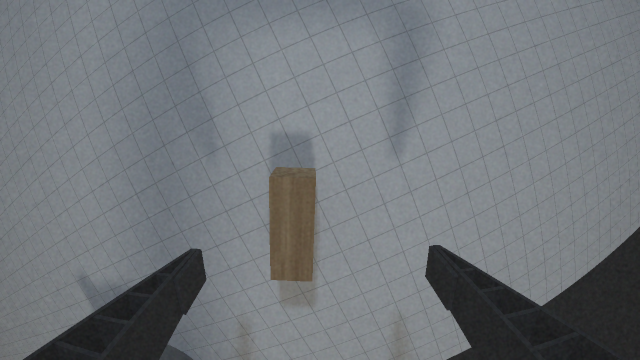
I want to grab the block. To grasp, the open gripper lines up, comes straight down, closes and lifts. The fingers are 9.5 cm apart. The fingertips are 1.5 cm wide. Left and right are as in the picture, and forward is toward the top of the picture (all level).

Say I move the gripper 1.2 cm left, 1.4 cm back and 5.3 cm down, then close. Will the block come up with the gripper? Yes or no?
Yes
